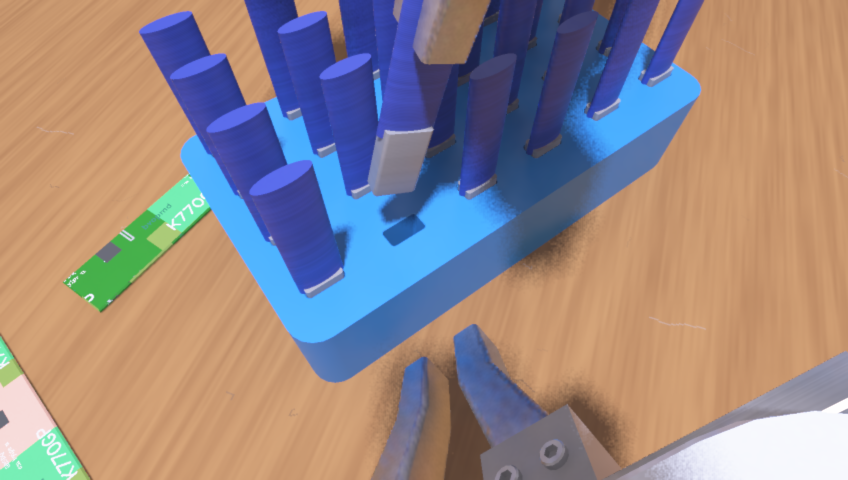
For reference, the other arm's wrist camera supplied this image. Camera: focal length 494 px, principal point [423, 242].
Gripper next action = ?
Swing the held fitting's top 14° to the left and 5° nearer to the camera, pivoting on its tip. Twist it 16° anticlockwise, as seen from its top. Shift the held fitting 3 mm to the right. Then guide it straight in.
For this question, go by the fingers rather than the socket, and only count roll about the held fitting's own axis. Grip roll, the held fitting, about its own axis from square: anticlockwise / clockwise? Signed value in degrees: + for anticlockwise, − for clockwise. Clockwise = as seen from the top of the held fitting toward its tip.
0
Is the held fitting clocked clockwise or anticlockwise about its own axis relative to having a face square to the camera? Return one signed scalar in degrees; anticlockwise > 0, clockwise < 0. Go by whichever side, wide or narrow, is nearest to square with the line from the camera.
29
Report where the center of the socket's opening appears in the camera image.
[403, 229]
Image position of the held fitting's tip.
[391, 186]
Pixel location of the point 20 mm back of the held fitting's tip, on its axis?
[403, 135]
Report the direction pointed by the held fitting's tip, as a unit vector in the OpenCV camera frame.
[-0.23, 0.60, 0.77]
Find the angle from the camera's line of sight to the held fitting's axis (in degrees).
45°
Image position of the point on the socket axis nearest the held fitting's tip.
[400, 185]
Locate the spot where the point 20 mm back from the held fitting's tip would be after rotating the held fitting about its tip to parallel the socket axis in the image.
[386, 140]
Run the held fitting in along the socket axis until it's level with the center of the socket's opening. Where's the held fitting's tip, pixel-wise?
[395, 229]
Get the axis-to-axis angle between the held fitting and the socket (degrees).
15°
